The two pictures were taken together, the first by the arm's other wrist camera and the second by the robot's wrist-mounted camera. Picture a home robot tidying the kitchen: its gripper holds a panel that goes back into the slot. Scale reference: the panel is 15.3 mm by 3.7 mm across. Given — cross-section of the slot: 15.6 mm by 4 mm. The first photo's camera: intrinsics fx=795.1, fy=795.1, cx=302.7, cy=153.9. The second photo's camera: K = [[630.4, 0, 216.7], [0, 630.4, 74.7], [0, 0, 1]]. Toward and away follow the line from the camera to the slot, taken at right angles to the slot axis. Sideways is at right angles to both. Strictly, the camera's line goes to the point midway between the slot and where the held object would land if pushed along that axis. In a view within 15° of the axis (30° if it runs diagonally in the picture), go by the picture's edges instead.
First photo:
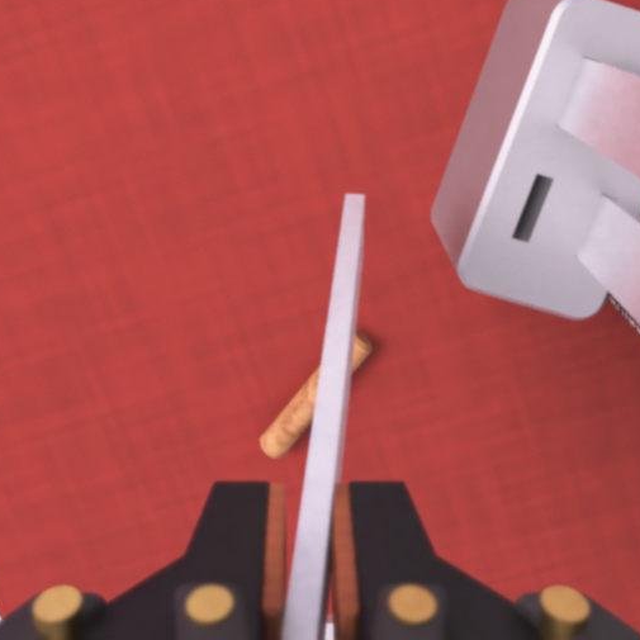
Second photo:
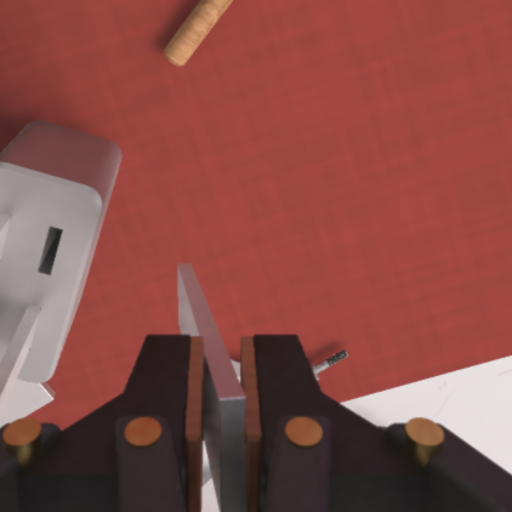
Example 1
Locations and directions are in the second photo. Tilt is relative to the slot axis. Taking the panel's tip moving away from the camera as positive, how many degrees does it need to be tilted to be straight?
-20°

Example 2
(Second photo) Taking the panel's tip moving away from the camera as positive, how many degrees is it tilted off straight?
20°

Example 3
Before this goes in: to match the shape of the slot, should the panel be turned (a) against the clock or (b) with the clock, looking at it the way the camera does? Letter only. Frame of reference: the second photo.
b

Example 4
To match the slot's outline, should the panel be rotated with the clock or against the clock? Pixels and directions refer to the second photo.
with

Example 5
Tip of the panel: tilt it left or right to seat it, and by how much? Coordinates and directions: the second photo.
Right by 2°

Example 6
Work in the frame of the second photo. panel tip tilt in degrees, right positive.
-2

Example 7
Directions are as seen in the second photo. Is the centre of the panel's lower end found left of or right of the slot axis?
Right

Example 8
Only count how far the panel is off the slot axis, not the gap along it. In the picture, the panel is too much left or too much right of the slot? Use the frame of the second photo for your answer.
Too much right
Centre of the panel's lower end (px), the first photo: [354, 225]
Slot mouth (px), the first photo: [532, 208]
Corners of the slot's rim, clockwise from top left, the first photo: [536, 173], [553, 178], [528, 242], [511, 237]
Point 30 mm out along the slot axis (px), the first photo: [578, 257]
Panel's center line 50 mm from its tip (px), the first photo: [329, 431]
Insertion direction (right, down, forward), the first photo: [0.00, -0.24, 0.97]
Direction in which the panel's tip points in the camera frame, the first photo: [0.13, -0.53, 0.84]
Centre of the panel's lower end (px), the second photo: [184, 292]
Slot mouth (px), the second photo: [50, 250]
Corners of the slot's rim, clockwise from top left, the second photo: [49, 225], [63, 229], [50, 275], [37, 271]
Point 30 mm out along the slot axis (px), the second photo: [18, 312]
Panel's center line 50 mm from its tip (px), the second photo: [204, 360]
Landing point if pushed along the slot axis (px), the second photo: [187, 257]
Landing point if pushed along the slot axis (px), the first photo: [349, 198]

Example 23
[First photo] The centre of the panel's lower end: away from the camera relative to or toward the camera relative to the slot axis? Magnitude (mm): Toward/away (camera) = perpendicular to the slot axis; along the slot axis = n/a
Toward, 22 mm

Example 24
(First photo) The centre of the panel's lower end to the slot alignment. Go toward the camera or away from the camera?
Away

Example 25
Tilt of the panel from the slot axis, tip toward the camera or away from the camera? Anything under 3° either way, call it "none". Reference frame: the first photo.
Toward

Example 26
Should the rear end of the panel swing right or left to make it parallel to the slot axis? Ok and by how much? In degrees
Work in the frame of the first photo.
Right, 16°
